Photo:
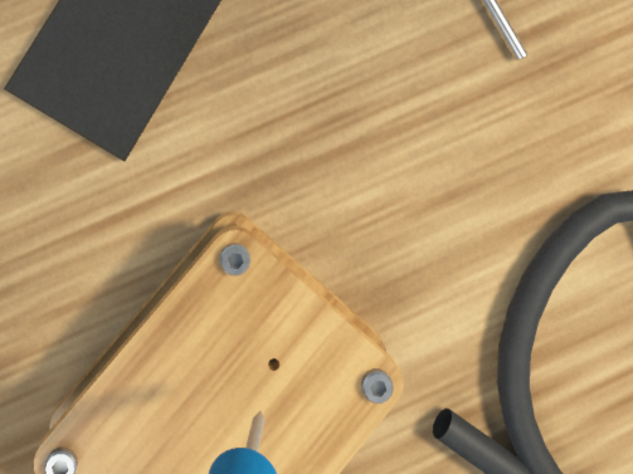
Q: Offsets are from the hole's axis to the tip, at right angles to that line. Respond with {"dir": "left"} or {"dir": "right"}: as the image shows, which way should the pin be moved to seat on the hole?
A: {"dir": "right"}
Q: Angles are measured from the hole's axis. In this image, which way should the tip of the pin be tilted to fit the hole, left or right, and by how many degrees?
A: Left, 11 degrees
